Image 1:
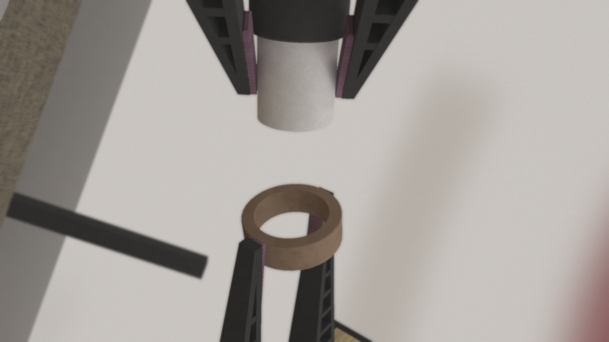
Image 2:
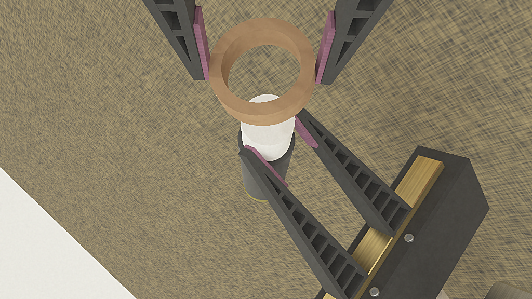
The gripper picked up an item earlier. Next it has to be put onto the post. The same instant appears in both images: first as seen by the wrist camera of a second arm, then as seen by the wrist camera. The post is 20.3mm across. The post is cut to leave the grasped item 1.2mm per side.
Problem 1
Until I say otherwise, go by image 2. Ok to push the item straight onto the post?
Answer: Not yet. Swing the item's rear end 8.8° to the right, pivoting on its leading end. Move the item 2 mm to the right and 1 mm toward the viewer. Then guide it straight on.
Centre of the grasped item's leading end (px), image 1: (291, 212)
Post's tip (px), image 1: (295, 117)
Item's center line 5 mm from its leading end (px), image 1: (292, 225)
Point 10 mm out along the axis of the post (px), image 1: (293, 151)
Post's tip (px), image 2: (267, 119)
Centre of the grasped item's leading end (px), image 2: (265, 78)
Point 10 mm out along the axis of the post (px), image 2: (268, 109)
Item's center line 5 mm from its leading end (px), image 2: (262, 71)
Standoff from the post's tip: 31 mm
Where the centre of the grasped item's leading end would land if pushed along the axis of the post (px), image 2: (263, 116)
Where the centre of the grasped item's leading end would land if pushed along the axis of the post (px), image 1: (295, 114)
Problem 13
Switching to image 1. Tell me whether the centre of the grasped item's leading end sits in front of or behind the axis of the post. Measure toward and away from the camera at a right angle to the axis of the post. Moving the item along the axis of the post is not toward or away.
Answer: Behind
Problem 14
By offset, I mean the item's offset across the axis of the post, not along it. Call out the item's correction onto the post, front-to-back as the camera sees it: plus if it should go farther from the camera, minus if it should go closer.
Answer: -2 mm
